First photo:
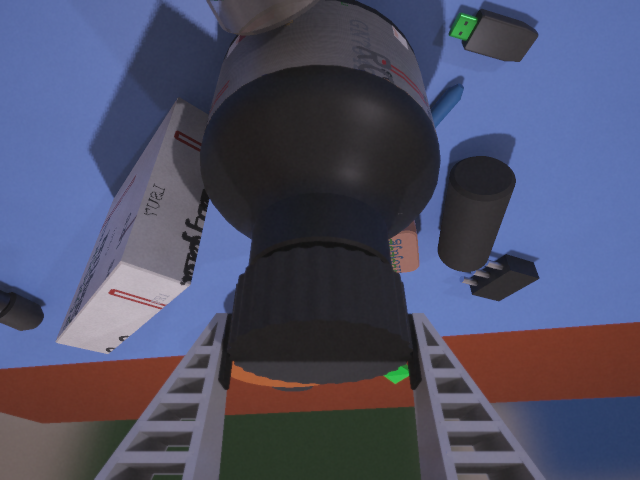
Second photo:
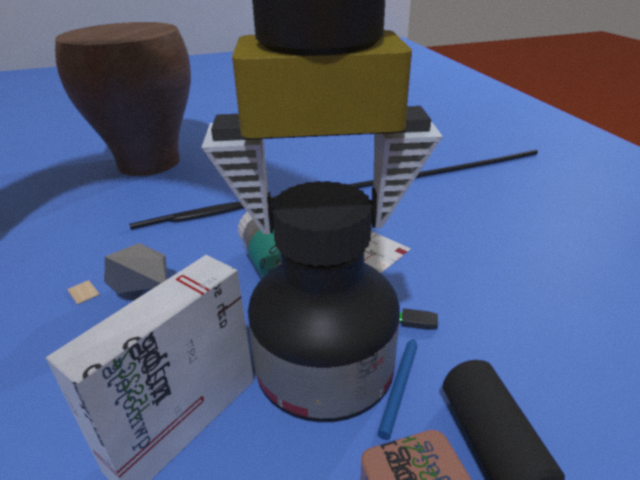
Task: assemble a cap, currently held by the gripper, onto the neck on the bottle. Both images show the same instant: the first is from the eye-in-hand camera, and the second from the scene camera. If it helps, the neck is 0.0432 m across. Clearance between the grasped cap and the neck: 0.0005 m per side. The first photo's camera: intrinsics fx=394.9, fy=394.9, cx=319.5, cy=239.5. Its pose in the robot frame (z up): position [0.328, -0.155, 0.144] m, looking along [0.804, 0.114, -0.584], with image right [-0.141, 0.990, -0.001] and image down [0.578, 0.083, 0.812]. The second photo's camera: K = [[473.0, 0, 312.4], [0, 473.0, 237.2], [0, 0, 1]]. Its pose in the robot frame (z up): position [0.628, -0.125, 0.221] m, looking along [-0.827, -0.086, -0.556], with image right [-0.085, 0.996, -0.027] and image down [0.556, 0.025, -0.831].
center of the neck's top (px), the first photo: [319, 281]
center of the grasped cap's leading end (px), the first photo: [319, 293]
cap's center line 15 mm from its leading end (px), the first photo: [319, 342]
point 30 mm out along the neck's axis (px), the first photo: [319, 384]
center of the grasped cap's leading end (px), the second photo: [322, 237]
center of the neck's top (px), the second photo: [322, 243]
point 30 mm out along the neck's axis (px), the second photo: [321, 190]
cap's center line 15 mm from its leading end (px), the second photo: [321, 211]
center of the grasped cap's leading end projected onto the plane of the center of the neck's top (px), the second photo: [322, 243]
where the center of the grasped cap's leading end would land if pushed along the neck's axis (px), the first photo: [320, 281]

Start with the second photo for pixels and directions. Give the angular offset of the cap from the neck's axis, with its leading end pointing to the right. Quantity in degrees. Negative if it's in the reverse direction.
0
